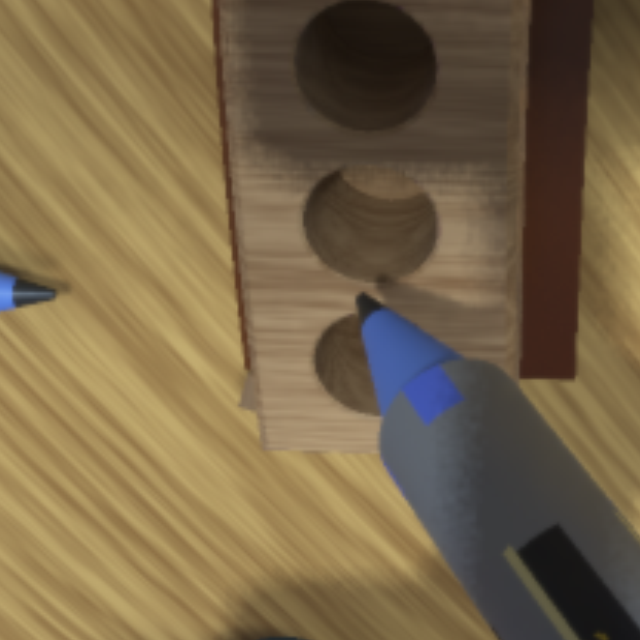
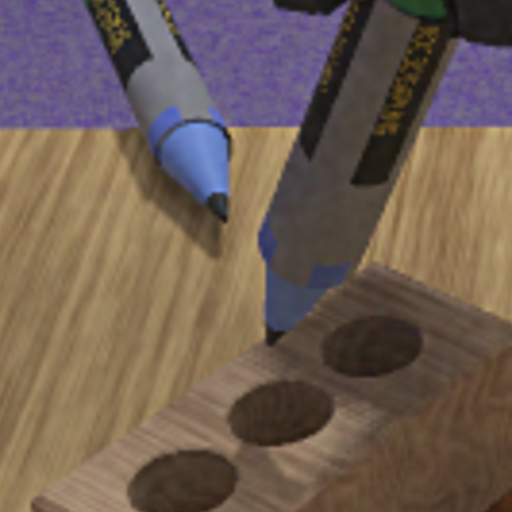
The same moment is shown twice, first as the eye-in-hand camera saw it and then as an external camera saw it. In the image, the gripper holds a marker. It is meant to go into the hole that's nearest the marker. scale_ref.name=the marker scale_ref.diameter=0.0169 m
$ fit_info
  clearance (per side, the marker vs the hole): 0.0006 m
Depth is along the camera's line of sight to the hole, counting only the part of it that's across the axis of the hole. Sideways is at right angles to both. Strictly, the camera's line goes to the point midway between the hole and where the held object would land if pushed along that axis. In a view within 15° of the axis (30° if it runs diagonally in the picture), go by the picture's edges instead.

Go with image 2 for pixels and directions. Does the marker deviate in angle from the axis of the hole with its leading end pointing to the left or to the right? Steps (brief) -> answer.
Leading end at [269, 342]
50 mm back along its center line: [344, 164]
If it were straight, that would be at [226, 92]
The difference has a component of 102.9 px to the right
At about 6.53 px/mm, that's 102.9 / 6.53 = 15.8 mm
Its tail end leans asin(15.8 / 50) = 18° that way, so its leading end points to the left
So: left

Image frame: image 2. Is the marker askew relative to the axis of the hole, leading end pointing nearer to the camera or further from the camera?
further

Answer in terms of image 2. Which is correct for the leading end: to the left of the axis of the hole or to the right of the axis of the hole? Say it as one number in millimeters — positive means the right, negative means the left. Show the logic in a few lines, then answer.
Leading end at [269, 342], hole at [280, 410]
Gap along the axis ≈ 15.6 mm
Pushed straight in, it lands at [282, 414]
Its miss has a component of 1.5 px to the right
Scale that way ≈ 5.98 px/mm
Offset = 1.5 / 5.98 = 0.3 mm
So: +0.3

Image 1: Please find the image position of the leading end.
[361, 298]

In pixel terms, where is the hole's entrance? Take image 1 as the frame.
[369, 227]

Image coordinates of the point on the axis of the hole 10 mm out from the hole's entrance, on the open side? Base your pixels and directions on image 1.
[359, 269]

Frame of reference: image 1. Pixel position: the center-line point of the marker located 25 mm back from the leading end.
[440, 411]

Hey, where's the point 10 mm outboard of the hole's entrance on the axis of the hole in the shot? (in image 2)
[272, 365]

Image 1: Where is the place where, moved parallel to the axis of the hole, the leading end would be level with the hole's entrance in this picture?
[376, 230]
